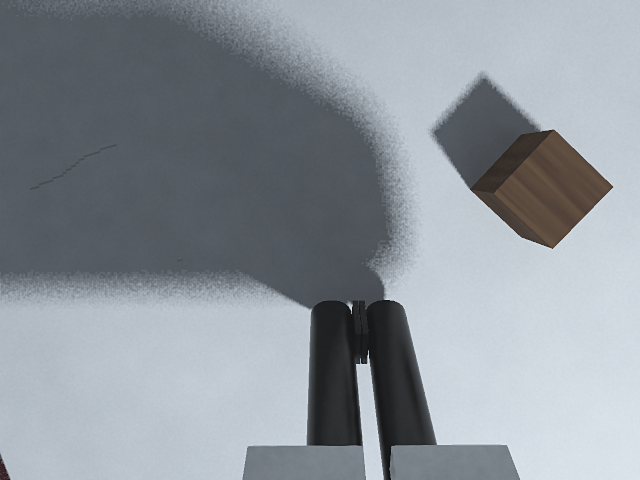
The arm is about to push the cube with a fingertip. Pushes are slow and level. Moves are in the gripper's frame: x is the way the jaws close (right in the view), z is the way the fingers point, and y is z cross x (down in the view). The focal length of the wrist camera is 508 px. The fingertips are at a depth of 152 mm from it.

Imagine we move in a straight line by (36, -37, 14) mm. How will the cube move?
It slides, and turns clockwise by about 25° (seen from above).

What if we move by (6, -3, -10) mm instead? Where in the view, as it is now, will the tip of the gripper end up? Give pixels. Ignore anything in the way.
(382, 326)

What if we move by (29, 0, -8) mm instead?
(462, 331)
